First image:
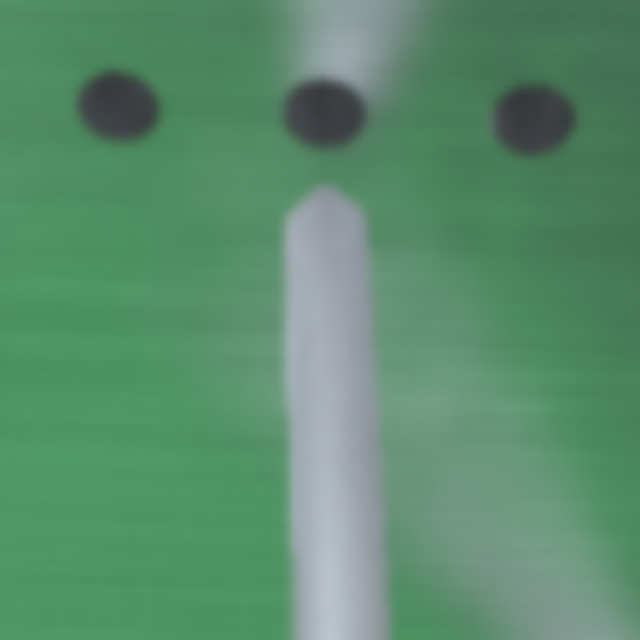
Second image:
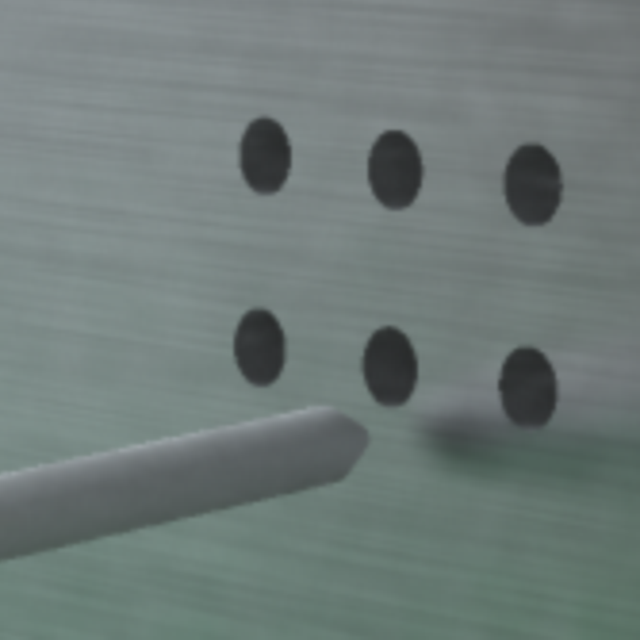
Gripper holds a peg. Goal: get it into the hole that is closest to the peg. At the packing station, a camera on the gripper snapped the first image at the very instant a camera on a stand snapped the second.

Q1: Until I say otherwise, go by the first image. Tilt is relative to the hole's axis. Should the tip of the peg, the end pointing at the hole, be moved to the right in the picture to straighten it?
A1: Yes
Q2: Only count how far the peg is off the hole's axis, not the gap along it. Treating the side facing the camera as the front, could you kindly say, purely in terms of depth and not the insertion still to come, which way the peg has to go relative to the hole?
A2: Toward the front
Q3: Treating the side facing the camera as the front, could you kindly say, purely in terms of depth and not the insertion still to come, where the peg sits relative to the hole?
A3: Behind it
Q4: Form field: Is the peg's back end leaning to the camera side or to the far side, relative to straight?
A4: The back end leans 3° to the far side.
